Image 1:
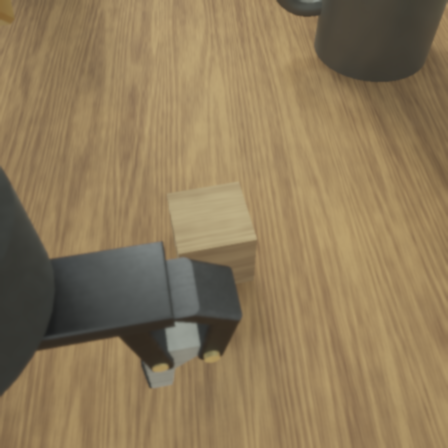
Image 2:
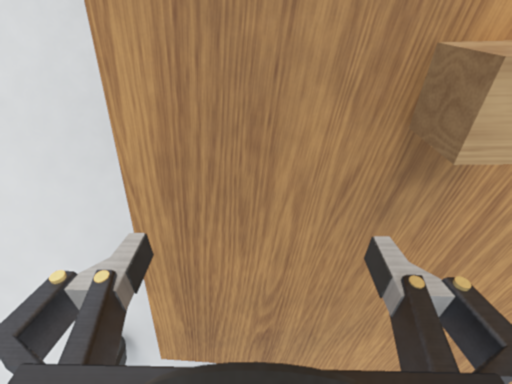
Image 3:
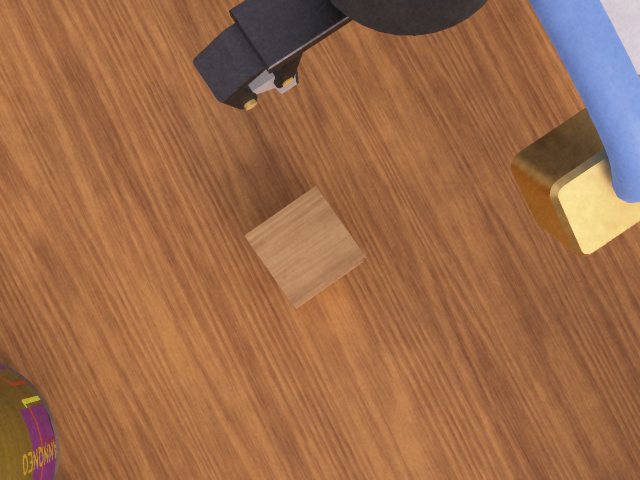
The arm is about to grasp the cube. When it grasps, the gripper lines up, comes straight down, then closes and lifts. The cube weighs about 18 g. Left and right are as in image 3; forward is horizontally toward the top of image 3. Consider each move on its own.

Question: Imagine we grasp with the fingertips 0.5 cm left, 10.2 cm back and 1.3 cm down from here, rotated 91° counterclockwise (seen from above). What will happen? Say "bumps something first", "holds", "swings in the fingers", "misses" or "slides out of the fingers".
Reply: slides out of the fingers

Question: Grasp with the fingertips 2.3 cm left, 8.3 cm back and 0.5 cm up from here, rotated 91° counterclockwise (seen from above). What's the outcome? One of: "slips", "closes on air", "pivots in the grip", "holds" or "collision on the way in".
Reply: closes on air

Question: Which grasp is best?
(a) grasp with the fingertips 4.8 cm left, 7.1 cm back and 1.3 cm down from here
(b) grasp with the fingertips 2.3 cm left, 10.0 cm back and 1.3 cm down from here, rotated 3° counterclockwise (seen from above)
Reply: (b)
